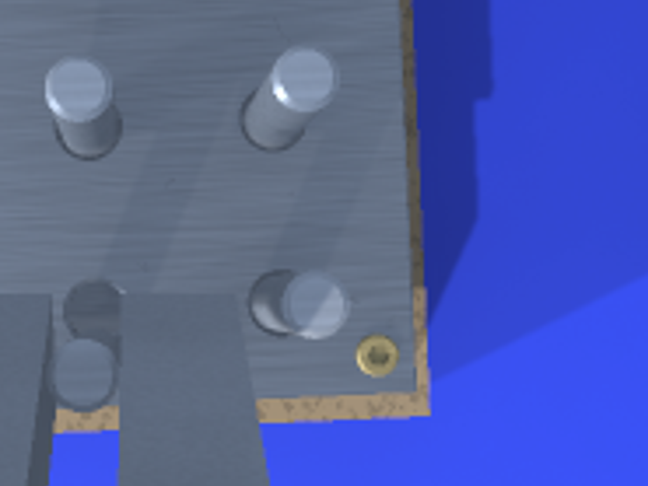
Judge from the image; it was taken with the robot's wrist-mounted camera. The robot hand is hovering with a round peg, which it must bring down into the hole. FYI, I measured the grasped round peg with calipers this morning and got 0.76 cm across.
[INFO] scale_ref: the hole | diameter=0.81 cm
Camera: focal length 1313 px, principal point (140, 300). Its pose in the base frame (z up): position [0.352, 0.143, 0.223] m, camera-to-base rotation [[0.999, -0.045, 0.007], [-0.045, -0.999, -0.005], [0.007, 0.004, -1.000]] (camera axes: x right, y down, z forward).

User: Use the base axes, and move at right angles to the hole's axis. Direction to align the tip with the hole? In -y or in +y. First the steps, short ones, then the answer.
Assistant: Move right ≈ 0.2 mm, along [1.00, -0.04, 0.00]
Move down in the image ≈ -6.1 mm, along [-0.04, -1.00, 0.00]
y: 0.2 × -0.04 + -6.1 × -1.0 = 6.1 mm
Answer: +y
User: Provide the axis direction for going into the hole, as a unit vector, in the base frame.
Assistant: [0.00, 0.00, -1.00]
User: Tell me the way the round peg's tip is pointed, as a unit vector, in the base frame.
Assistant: [0.00, 0.00, -1.00]
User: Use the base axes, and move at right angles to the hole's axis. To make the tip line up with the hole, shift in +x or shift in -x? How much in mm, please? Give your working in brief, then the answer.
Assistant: Move right ≈ 0.2 mm, along [1.00, -0.04, 0.00]
Move down in the image ≈ -6.1 mm, along [-0.04, -1.00, 0.00]
x: 0.2 × 1.0 + -6.1 × -0.04 = 0.4 mm
Answer: +x, 0.4 mm
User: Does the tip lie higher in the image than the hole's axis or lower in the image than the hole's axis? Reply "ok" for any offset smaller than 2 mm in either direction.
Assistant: Lower
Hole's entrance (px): (96, 311)
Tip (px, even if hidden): (95, 355)
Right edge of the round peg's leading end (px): (117, 355)
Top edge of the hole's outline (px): (96, 281)
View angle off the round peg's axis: 3°
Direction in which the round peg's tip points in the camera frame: [-0.01, 0.00, 1.00]
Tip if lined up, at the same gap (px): (96, 311)
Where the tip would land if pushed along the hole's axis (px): (95, 355)
